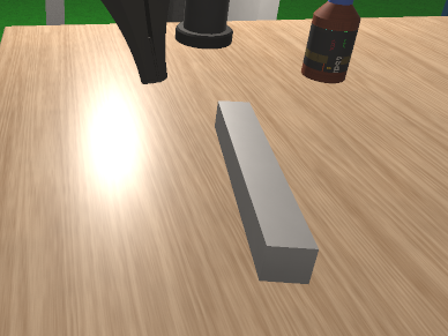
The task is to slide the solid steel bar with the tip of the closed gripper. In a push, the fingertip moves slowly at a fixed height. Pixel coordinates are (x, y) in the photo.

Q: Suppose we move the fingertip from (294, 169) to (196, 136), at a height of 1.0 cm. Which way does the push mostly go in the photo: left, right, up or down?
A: left

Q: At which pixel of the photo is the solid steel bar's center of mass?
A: (253, 171)

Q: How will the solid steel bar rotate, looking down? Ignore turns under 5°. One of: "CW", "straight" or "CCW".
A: CCW
